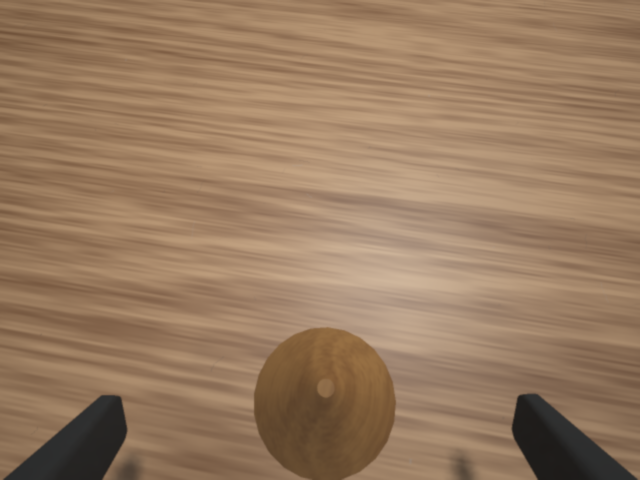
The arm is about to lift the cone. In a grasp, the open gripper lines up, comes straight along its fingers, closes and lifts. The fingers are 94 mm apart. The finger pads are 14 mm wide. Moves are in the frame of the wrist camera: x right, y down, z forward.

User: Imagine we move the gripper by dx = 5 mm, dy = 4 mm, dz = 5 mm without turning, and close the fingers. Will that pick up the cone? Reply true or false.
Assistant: false
